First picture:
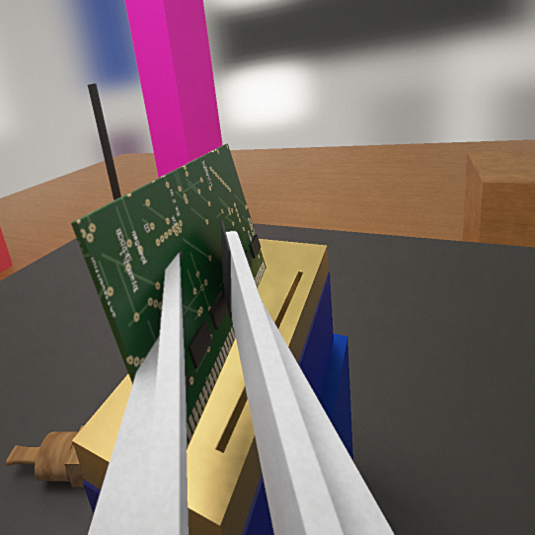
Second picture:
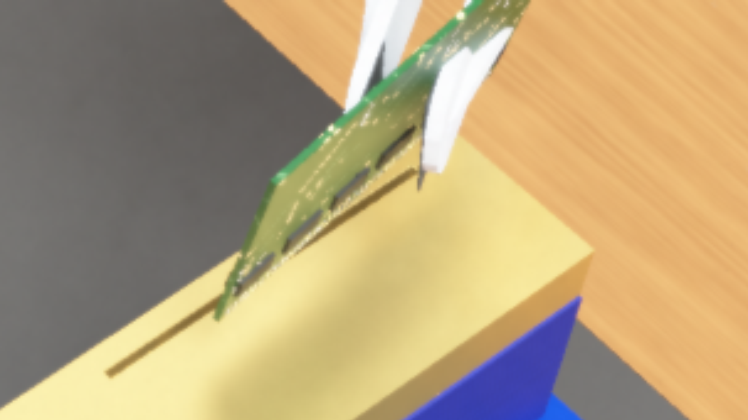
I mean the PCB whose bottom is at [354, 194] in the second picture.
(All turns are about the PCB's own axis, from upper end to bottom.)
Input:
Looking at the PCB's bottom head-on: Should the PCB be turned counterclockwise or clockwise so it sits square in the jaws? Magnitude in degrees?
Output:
clockwise, 26°

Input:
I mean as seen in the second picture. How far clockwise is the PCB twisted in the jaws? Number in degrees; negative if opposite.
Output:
26
